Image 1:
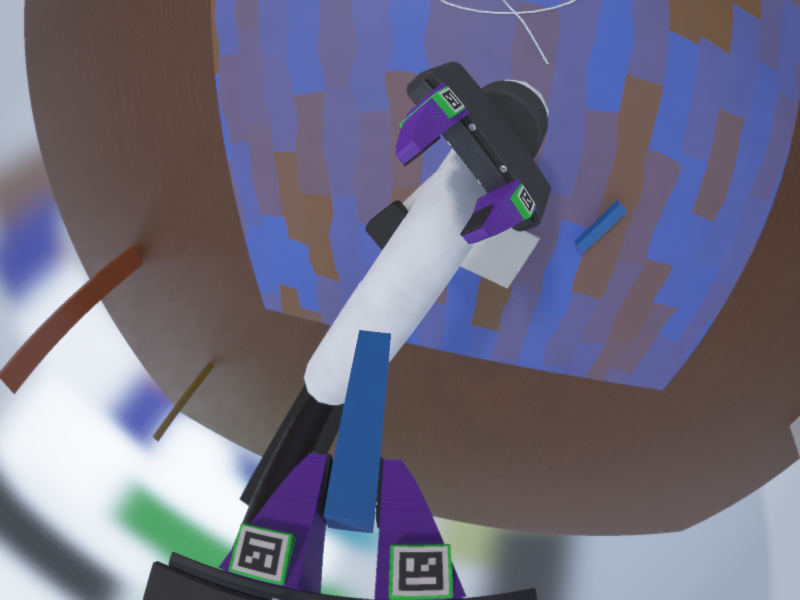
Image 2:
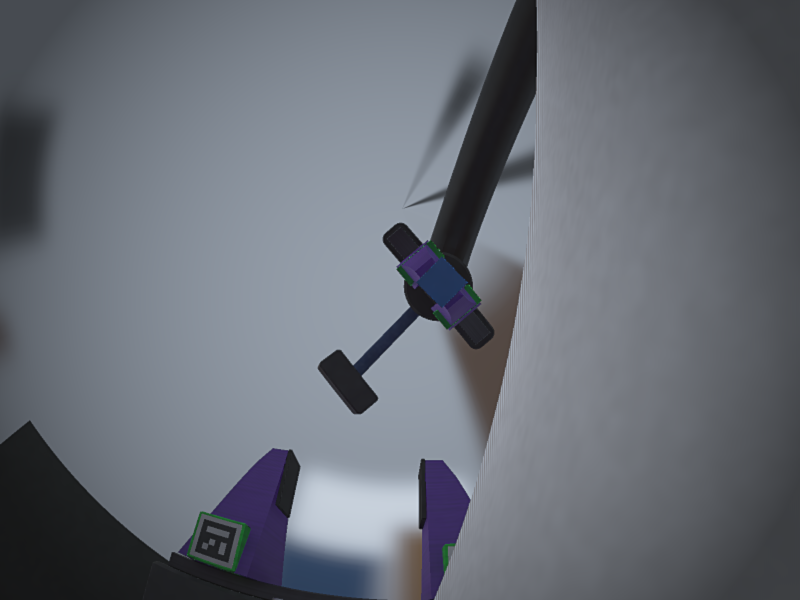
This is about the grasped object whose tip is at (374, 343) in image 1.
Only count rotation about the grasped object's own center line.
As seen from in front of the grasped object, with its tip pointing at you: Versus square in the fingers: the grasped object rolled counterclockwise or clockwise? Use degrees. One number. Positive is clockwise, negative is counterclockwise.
-5
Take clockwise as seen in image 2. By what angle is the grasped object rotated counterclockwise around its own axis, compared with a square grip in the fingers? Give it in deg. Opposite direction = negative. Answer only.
5
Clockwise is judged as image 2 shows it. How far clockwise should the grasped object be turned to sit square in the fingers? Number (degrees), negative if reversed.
5
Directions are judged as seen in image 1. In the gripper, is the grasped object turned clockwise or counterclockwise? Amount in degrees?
Clockwise, 5°
